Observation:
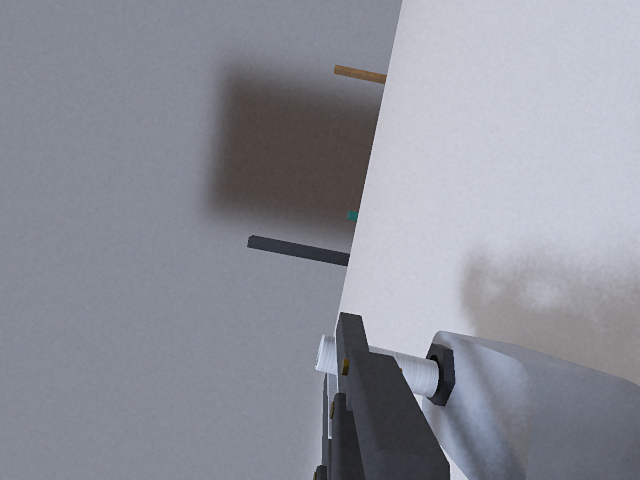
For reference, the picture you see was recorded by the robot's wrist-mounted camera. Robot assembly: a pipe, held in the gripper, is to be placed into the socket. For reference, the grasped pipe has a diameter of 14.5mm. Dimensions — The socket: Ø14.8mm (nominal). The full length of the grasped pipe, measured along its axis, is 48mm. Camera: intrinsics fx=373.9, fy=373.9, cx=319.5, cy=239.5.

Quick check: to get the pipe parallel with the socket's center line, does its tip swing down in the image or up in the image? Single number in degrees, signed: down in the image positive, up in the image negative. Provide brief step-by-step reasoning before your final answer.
Tip at x=431, y=378
30 mm back along its center line: x=360, y=361
If it were straight, that would be at x=360, y=365
The difference has a component of 4.0 px up in the image
At about 2.55 px/mm, that's 4.0 / 2.55 = 1.6 mm
Its rear end leans asin(1.6 / 30) = 3° that way, so its tip points down in the image
Final answer: -3
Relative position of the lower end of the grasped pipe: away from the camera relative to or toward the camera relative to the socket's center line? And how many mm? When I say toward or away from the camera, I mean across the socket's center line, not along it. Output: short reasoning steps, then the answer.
Tip at x=431, y=378, socket at x=432, y=372
Gap along the axis ≈ 1.7 mm
Pushed straight in, it lands at x=435, y=379
Its miss has a component of 3.5 px toward the camera
Scale that way ≈ 0.91 px/mm
Offset = 3.5 / 0.91 = 3.8 mm
Final answer: 3.8 mm toward
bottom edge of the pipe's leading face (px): x=429, y=397
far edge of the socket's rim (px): x=426, y=371
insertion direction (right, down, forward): [0.98, 0.19, 0.03]
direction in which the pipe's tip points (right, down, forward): [0.97, 0.24, 0.00]
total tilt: 3°
